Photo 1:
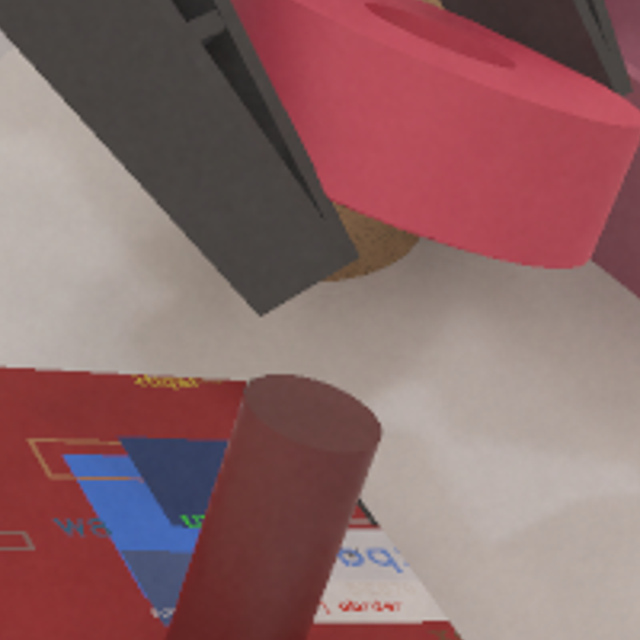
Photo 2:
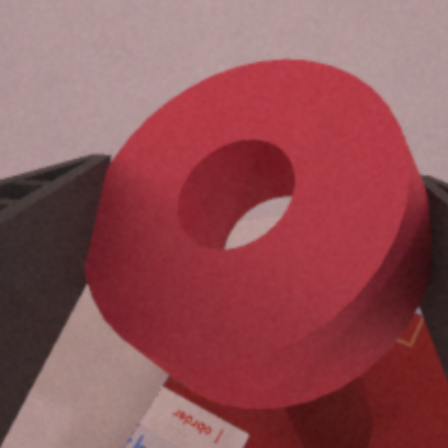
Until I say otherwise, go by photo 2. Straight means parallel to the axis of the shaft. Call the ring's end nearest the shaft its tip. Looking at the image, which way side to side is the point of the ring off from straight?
Right
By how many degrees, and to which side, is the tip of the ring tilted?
9.8° to the right
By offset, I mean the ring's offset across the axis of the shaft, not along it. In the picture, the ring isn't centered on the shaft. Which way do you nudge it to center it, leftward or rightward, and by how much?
Leftward, 2 mm
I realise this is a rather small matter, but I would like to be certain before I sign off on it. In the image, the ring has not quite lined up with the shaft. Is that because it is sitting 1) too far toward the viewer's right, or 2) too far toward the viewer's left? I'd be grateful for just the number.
1
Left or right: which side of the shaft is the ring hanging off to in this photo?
right
